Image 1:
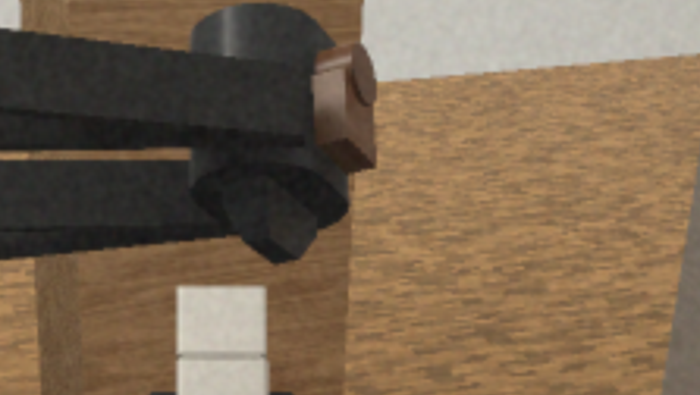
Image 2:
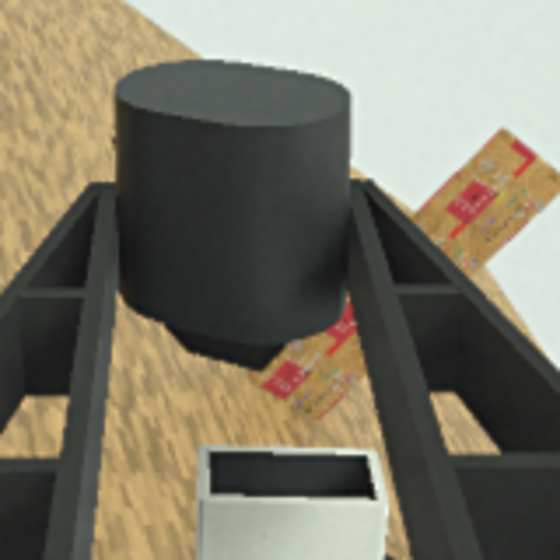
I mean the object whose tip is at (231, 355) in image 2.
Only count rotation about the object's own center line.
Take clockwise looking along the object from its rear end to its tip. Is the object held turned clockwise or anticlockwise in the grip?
Clockwise
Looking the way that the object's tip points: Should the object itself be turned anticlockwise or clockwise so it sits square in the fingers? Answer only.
Anticlockwise
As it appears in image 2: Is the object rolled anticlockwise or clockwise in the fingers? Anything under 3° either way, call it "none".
Clockwise
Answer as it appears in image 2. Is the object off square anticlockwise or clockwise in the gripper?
Clockwise
